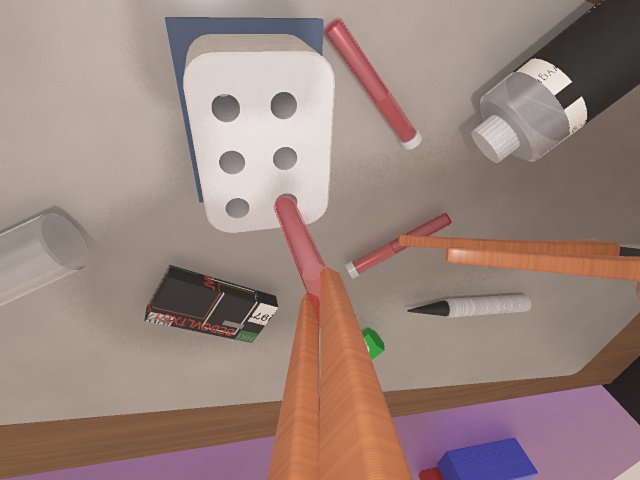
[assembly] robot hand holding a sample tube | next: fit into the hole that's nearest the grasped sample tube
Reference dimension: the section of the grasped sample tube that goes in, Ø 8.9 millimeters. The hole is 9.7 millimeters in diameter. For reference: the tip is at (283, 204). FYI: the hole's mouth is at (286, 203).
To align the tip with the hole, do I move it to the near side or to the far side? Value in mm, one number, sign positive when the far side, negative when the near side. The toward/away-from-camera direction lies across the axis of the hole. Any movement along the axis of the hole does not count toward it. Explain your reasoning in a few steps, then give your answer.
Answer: Tip at (283, 204), hole at (286, 203)
Gap along the axis ≈ 5.8 mm
Pushed straight in, it lands at (281, 197)
Its miss has a component of 7.2 px to the near side
Scale that way ≈ 2.04 px/mm
Offset = 7.2 / 2.04 = 3.5 mm
Final answer: 3.5
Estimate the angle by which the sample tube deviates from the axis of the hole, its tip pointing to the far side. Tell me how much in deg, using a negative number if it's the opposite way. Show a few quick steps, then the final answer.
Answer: Tip at (283, 204)
30 mm back along its center line: (304, 251)
If it were straight, that would be at (299, 249)
The difference has a component of 4.6 px to the far side
At about 2.22 px/mm, that's 4.6 / 2.22 = 2.1 mm
Its tail end leans asin(2.1 / 30) = 4° that way, so its tip points to the near side
Final answer: -4
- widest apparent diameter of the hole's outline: 23 px
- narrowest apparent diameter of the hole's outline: 19 px
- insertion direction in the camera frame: [-0.25, -0.58, 0.77]
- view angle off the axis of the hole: 32°
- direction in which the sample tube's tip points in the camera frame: [-0.31, -0.62, 0.72]
